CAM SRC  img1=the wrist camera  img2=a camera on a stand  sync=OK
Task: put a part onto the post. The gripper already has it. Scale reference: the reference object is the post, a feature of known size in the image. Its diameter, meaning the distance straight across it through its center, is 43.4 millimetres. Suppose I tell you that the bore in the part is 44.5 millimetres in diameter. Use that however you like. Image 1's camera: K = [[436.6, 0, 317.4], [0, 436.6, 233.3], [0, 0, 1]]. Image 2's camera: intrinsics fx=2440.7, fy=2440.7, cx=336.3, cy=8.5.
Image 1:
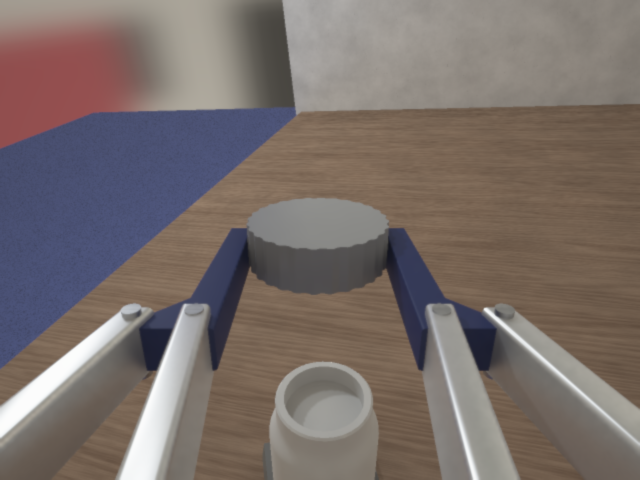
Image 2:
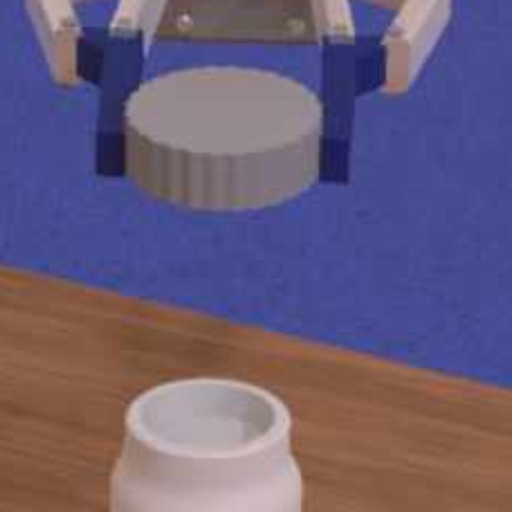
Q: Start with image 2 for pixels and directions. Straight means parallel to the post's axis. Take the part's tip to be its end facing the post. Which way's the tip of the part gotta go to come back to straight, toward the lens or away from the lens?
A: Toward
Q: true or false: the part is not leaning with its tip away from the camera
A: false
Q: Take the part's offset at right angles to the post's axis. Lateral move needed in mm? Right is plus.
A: -2 mm
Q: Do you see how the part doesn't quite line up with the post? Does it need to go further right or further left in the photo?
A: It needs to go further left.
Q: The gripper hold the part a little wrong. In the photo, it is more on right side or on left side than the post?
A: Right side
